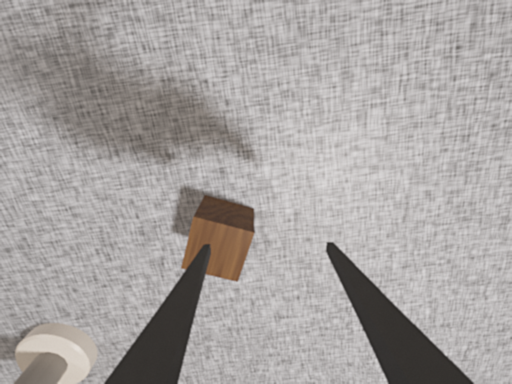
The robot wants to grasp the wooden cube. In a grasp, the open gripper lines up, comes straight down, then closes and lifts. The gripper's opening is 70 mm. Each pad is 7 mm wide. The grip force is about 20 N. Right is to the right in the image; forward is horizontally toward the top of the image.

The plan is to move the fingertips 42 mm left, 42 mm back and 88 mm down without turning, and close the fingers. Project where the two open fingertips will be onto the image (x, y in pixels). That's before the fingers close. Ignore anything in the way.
[184, 237] and [255, 236]

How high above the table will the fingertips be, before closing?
29 mm

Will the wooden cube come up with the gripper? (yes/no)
yes
